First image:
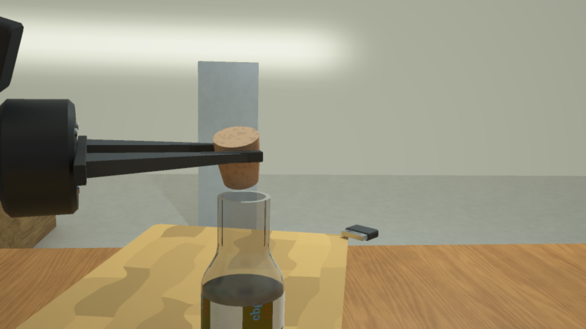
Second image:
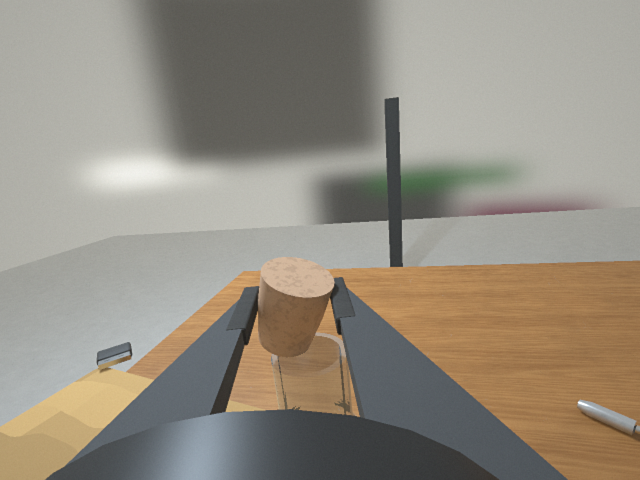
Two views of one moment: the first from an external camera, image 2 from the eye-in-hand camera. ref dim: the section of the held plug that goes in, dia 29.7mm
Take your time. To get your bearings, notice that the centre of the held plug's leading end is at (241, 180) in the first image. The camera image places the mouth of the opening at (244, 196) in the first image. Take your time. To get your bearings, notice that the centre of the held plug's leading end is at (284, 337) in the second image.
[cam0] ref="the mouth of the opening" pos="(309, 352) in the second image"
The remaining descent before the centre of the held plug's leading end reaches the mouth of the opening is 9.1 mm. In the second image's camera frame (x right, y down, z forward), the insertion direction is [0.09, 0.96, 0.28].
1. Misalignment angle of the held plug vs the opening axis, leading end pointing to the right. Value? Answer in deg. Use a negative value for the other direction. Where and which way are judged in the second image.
-15.8
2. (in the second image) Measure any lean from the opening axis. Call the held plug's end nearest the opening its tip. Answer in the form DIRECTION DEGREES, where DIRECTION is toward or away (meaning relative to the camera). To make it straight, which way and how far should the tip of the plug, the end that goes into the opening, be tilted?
toward 12.8
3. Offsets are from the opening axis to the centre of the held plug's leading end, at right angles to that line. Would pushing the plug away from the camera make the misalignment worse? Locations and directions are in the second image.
Yes
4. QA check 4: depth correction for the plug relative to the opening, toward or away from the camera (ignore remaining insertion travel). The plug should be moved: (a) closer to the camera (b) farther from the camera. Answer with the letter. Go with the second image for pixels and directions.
a
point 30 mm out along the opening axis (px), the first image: (244, 153)
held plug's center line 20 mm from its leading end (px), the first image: (238, 155)
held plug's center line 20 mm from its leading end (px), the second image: (292, 303)
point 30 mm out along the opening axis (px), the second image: (302, 294)
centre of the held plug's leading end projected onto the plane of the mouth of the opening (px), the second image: (287, 354)
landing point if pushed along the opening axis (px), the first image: (241, 192)
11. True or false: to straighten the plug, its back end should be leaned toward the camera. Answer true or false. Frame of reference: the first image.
false
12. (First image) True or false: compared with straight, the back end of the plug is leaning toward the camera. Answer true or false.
true
